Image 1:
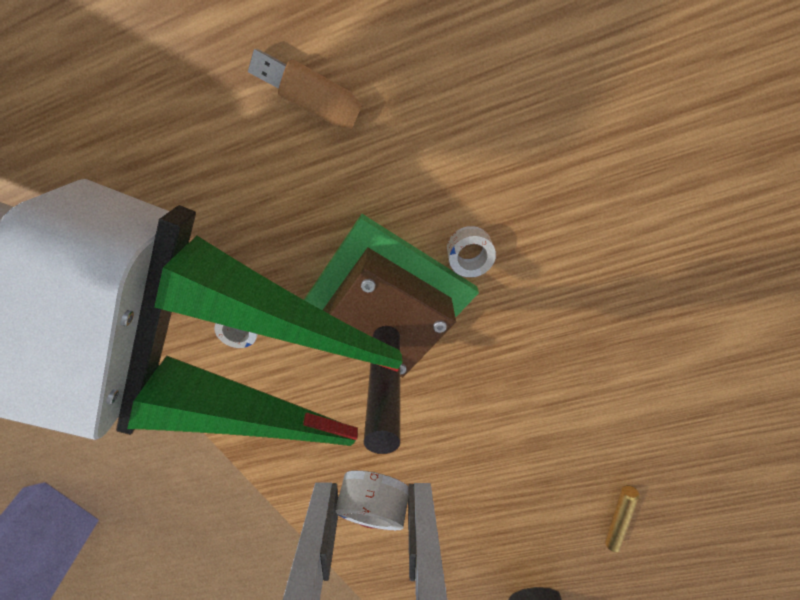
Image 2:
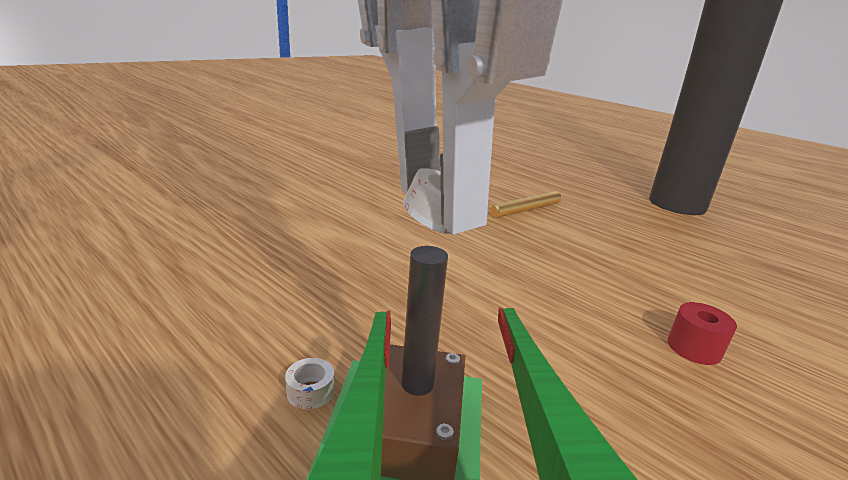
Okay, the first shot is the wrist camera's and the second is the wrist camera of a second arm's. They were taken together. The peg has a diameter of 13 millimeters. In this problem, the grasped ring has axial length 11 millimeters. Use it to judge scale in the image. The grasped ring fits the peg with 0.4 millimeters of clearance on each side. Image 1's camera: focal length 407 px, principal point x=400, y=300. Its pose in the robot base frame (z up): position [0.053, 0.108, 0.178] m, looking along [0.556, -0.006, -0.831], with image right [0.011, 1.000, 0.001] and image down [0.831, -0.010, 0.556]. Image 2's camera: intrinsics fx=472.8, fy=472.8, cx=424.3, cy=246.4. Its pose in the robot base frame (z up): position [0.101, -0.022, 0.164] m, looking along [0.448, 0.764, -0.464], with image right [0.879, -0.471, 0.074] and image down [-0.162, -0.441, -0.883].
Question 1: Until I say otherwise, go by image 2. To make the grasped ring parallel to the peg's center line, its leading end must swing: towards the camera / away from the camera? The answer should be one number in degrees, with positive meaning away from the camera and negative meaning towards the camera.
-1
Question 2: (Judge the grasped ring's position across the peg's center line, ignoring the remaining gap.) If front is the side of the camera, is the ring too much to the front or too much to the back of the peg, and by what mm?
Too much to the front, 1.1 mm.
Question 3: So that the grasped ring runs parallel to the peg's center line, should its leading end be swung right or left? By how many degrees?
Right, 21°
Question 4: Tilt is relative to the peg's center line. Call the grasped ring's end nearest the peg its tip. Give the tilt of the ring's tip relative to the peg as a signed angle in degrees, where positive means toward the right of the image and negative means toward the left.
-21°
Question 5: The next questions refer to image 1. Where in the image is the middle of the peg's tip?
x=381, y=442
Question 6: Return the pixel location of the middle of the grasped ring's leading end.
x=377, y=481
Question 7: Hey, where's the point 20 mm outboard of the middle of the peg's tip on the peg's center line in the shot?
x=379, y=497
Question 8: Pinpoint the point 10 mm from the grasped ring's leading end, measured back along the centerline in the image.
x=369, y=516
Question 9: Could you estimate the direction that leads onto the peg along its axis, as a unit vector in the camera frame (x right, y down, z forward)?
[0.00, -0.56, 0.83]
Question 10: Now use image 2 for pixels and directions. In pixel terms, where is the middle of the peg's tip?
x=429, y=254
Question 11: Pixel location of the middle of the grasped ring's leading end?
x=432, y=215
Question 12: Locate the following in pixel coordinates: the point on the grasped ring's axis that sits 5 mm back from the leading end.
x=439, y=202
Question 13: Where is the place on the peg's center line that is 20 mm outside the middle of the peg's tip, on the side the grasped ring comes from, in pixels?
x=434, y=200
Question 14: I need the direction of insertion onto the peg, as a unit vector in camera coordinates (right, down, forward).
[-0.07, 0.88, 0.46]
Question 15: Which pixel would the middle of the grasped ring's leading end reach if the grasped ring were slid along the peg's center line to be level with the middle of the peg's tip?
x=428, y=256
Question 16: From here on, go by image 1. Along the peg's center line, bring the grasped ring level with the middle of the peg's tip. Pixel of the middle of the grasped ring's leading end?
x=379, y=441
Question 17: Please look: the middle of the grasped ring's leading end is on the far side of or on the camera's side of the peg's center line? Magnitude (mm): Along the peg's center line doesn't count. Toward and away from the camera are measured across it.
Camera's side, 0.6 mm
